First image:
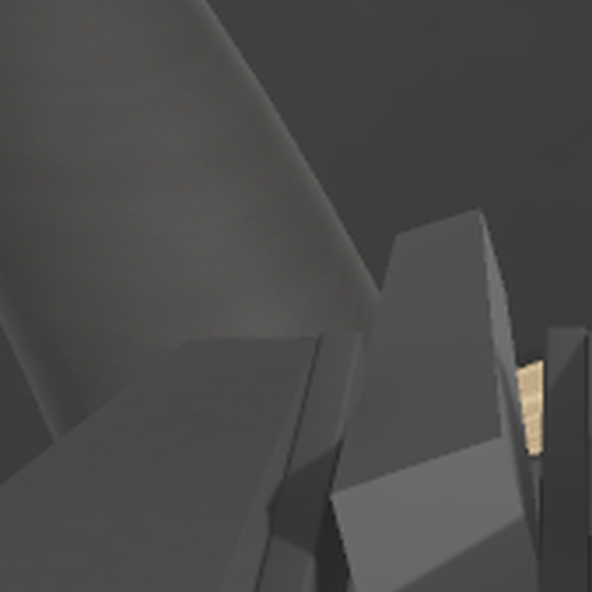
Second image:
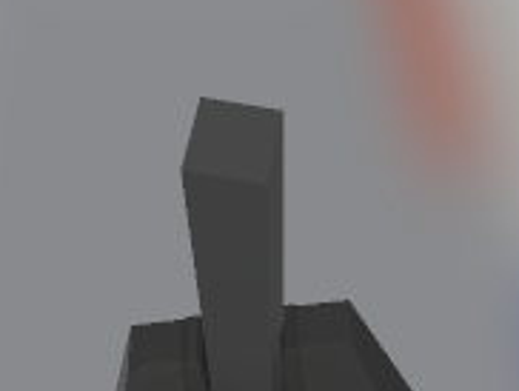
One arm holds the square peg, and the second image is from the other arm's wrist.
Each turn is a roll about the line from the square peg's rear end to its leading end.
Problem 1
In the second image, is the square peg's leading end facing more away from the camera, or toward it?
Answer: Toward
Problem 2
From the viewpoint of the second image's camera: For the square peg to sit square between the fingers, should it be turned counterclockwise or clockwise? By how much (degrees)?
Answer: Counterclockwise, 16°
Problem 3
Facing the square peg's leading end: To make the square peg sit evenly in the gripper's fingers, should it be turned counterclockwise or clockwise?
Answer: Counterclockwise
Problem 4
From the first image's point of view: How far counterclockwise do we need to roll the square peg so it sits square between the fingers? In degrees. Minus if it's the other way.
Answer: -16
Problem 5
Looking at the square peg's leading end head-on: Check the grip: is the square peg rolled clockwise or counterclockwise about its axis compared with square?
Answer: Clockwise
